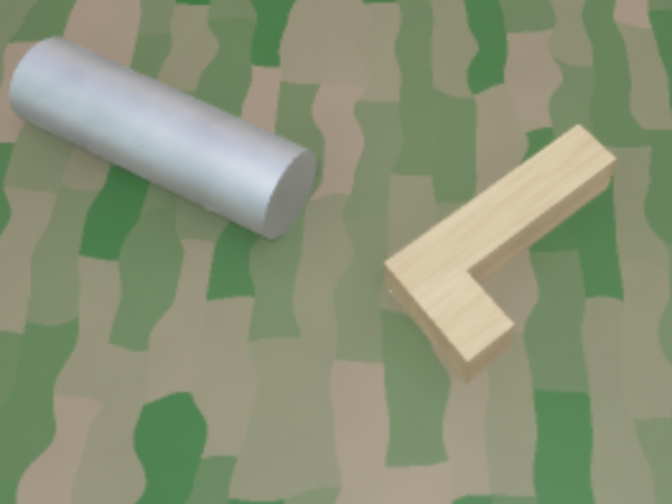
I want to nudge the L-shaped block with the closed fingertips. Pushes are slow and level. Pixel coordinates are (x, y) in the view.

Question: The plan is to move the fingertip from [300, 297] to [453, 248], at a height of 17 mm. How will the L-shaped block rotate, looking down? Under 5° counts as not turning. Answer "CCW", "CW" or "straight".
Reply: straight
